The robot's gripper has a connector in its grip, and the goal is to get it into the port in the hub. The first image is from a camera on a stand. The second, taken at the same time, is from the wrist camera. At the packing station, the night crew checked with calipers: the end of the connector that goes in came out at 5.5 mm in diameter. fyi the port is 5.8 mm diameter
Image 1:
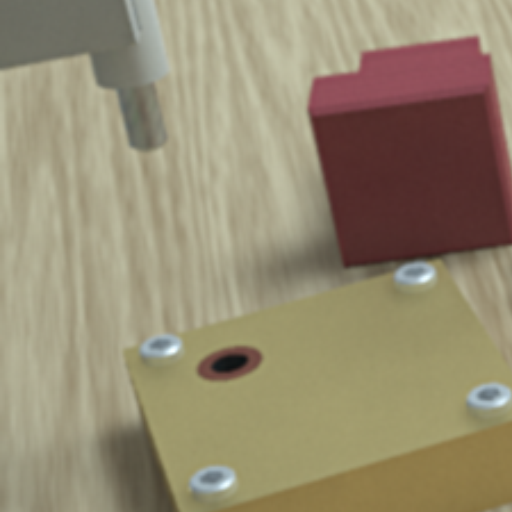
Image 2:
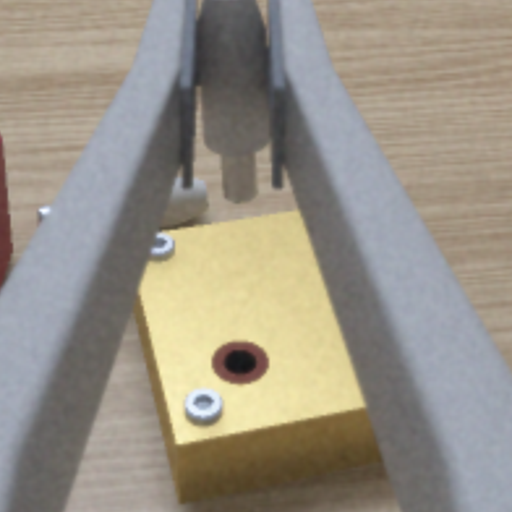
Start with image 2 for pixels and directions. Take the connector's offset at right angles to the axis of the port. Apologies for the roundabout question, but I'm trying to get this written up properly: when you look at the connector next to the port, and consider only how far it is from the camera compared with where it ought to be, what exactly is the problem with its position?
It's too close to the camera
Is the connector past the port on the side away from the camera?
No
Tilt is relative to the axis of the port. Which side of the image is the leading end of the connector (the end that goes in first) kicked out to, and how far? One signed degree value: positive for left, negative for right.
-3.0°
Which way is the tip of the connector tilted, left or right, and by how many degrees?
Right, 3.0 degrees
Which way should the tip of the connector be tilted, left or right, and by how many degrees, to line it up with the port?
Left, 3.0 degrees
